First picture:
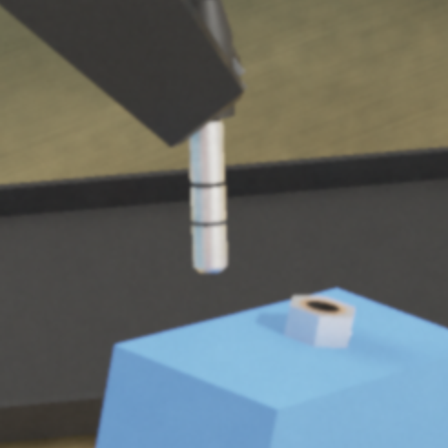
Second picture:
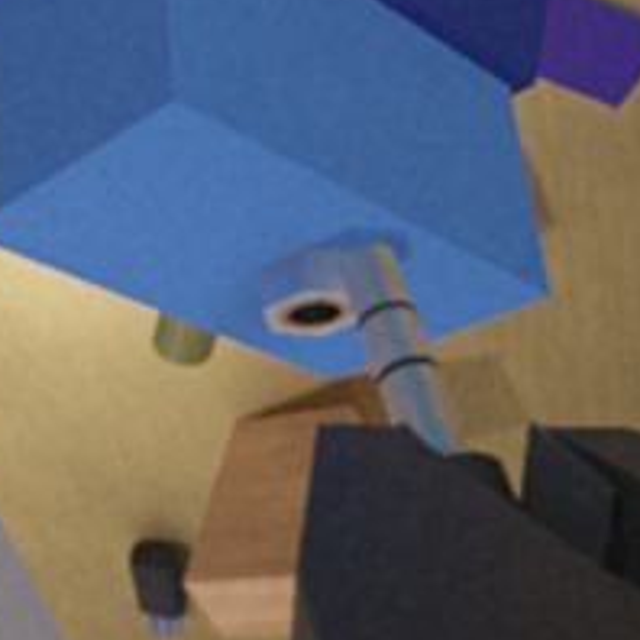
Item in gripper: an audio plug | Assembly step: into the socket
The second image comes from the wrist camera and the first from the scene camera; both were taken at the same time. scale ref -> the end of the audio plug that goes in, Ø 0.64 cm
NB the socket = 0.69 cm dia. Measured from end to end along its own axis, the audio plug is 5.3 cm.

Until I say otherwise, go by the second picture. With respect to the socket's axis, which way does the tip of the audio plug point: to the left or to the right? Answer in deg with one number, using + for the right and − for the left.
-10
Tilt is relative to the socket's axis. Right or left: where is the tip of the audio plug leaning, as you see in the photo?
left
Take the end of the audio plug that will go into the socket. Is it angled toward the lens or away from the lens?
Away from the lens
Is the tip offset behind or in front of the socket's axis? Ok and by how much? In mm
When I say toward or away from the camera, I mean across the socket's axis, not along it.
In front, 21.7 mm
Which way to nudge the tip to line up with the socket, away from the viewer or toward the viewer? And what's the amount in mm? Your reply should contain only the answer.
Away, 21.7 mm
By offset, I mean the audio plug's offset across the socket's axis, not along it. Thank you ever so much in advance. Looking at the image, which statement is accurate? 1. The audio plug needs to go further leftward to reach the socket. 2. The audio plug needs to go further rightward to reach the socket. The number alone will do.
1
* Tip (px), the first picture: [210, 270]
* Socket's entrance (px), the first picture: [322, 306]
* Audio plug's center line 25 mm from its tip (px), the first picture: [206, 141]
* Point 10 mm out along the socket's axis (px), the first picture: [332, 258]
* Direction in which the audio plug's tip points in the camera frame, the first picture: [0.01, 0.99, 0.13]
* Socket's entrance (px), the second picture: [314, 314]
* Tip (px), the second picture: [362, 256]
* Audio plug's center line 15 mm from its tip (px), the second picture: [402, 362]
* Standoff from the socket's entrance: 3.8 mm
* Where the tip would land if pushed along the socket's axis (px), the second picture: [359, 227]
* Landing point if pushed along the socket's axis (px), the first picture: [207, 289]
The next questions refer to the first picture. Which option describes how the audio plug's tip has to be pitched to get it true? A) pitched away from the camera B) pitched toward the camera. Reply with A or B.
A
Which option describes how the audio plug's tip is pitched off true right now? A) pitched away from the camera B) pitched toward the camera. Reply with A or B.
B
